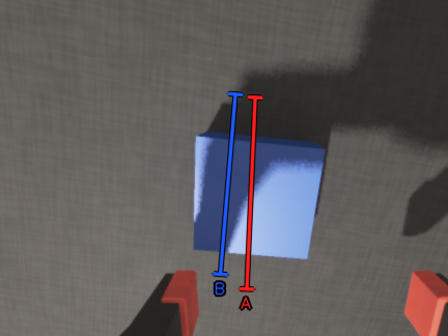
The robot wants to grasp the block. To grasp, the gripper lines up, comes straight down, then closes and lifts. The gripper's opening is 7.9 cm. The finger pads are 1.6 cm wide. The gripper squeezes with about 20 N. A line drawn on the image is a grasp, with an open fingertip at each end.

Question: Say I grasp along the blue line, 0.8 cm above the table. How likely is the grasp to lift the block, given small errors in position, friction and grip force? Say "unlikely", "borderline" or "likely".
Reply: likely
